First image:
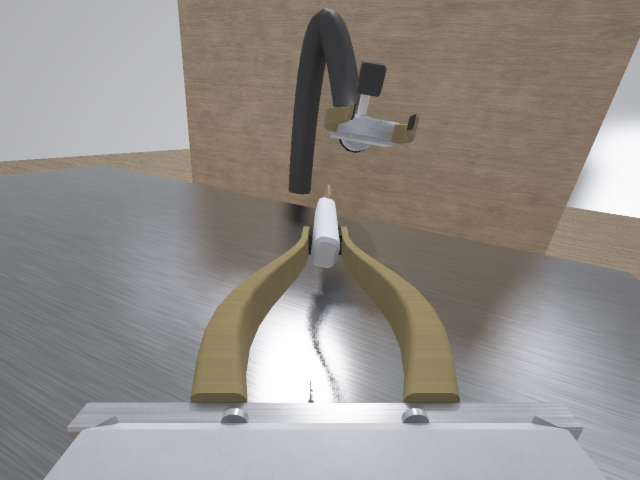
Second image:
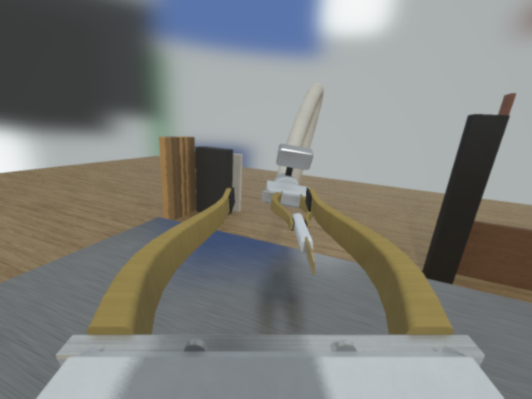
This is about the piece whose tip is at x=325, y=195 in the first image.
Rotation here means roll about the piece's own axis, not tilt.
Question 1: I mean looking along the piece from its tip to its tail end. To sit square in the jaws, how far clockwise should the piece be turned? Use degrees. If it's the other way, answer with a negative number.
+16
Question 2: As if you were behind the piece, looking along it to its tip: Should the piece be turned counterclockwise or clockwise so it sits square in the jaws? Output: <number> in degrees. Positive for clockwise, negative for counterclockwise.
-16
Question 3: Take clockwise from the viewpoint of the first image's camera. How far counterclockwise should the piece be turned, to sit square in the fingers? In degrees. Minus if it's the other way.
+16
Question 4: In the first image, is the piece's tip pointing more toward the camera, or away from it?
Away
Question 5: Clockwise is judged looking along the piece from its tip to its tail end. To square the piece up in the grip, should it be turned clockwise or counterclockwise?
Clockwise
